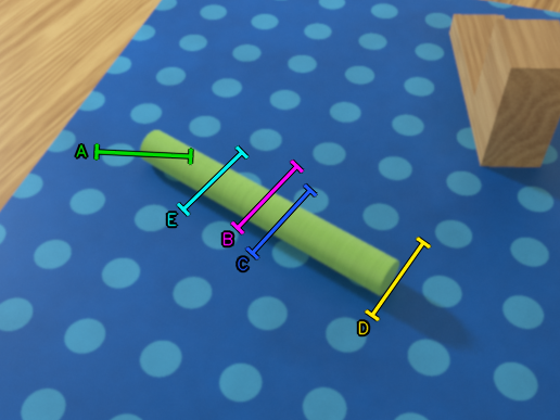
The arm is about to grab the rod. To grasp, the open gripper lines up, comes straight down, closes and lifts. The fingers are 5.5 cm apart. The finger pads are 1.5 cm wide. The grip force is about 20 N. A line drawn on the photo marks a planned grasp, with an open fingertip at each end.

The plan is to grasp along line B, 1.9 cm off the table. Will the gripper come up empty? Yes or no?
Yes
